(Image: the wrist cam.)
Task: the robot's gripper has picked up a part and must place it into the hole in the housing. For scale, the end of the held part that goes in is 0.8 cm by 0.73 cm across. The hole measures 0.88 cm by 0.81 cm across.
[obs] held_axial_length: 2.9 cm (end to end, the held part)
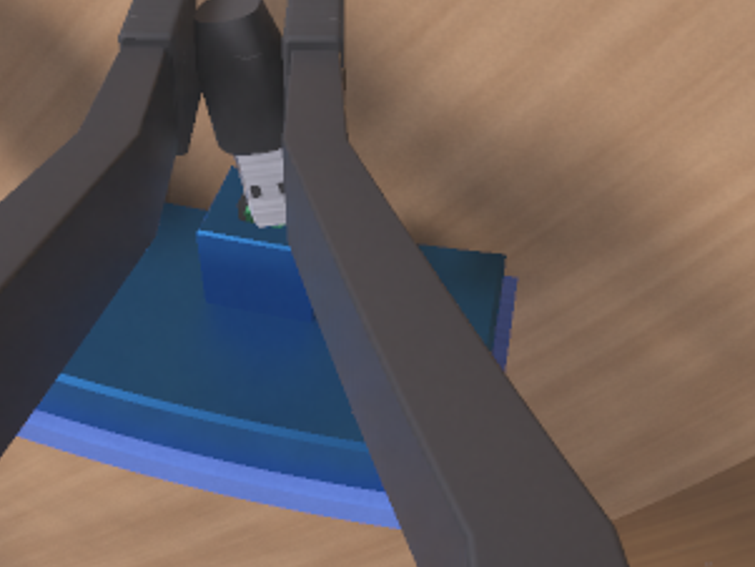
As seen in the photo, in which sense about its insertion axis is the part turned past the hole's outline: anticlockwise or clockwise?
anticlockwise
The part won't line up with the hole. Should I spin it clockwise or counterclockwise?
Spin it 12° clockwise.
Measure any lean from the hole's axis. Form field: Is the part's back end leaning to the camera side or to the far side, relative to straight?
The back end leans 8° to the far side.
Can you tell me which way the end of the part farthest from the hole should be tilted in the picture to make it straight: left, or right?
Right
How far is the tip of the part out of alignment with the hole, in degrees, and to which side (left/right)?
10 degrees, right
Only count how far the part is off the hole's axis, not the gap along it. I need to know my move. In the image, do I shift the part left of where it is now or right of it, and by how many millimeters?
Left of it, 1.9 mm
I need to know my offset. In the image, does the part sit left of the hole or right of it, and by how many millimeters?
Right of it, 1.9 mm
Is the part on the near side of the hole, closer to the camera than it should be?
Yes
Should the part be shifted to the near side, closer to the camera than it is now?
No
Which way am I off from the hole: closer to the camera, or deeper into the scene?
Closer to the camera.
